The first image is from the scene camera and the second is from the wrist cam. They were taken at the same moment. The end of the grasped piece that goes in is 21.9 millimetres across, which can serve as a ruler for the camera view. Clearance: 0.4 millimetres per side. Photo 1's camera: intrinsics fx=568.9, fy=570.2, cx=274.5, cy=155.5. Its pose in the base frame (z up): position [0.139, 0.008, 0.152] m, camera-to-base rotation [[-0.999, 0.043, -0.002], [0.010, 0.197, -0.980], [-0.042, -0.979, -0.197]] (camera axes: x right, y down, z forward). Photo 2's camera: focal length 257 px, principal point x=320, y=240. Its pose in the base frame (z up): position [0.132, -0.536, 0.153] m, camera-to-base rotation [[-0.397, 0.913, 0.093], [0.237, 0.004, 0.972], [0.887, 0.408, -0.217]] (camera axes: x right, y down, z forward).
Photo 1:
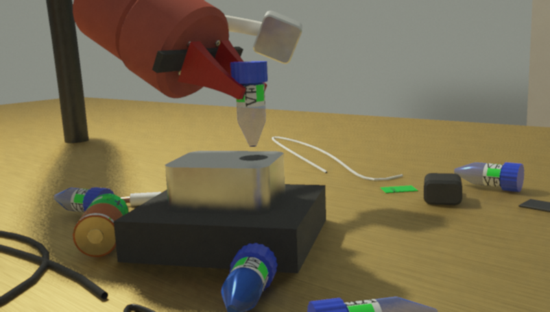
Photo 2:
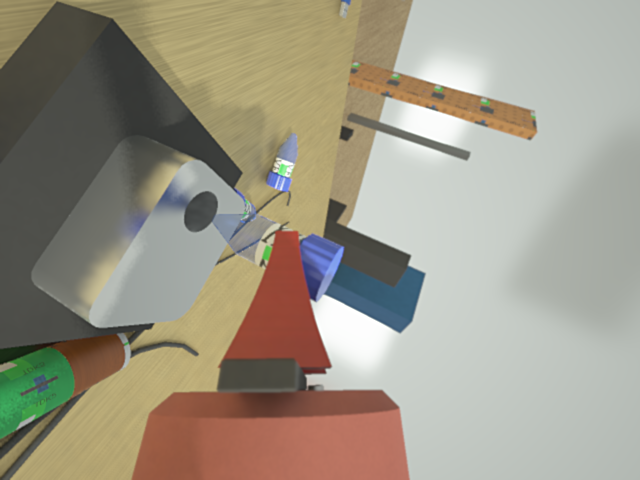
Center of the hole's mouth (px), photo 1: x=253, y=157
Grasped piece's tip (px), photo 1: x=253, y=146
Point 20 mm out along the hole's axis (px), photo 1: x=252, y=132
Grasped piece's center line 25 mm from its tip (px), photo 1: x=251, y=113
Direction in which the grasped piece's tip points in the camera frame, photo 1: [0.04, 0.98, 0.20]
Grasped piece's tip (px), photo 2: x=216, y=218
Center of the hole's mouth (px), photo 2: x=202, y=212
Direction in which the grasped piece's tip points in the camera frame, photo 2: [-0.89, -0.41, 0.22]
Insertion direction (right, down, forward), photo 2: [-0.89, -0.41, 0.22]
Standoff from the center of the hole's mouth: 9.0 mm
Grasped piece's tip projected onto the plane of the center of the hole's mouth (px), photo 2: x=202, y=212
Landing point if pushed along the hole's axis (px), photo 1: x=253, y=157
